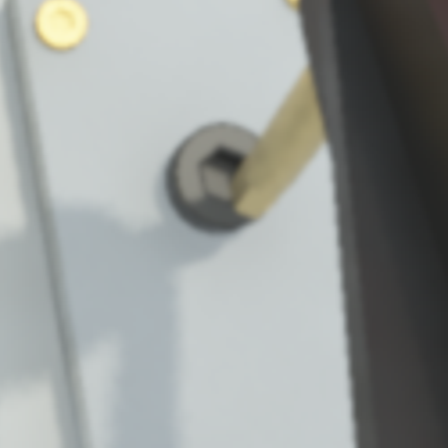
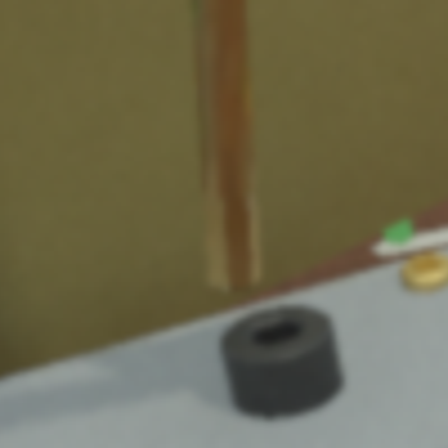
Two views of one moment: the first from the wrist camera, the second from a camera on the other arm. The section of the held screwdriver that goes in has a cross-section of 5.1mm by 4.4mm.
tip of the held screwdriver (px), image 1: [251, 195]
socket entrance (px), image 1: [226, 174]
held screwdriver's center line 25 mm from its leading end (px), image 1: [300, 126]
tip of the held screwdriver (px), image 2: [235, 282]
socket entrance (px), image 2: [275, 330]
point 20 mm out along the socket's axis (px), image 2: [238, 153]
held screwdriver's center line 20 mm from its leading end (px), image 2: [224, 94]
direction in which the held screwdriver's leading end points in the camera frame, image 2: [-0.05, 0.92, 0.40]
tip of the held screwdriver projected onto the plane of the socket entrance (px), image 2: [247, 342]
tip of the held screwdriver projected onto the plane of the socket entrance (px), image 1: [238, 202]
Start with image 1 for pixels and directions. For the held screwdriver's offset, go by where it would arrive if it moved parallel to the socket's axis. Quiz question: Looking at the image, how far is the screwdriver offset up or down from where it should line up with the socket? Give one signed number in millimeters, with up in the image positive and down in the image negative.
-3.0 mm
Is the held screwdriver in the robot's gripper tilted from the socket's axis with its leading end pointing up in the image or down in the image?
down
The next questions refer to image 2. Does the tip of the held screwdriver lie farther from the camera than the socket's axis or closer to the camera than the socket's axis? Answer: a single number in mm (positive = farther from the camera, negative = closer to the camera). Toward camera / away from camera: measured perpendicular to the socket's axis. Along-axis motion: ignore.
-1.3
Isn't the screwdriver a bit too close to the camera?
Yes
